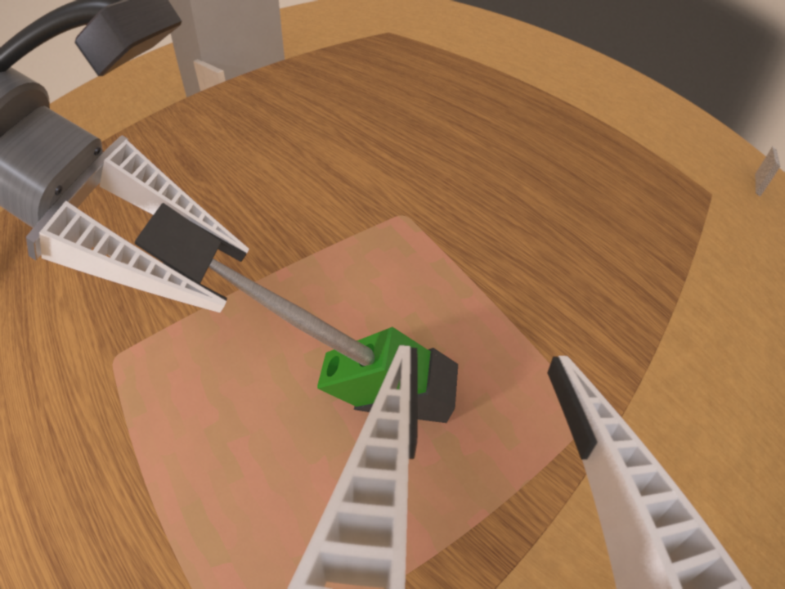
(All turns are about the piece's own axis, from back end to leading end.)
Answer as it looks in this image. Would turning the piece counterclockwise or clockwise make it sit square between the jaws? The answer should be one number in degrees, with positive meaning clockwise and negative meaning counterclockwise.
0
